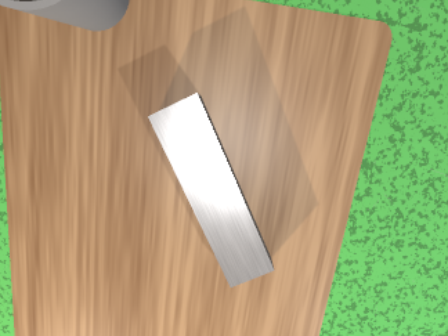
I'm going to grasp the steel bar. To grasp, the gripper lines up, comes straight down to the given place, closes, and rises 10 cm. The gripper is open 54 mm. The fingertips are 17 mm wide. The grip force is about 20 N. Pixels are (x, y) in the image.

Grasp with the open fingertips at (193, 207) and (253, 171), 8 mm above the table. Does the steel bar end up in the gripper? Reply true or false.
true
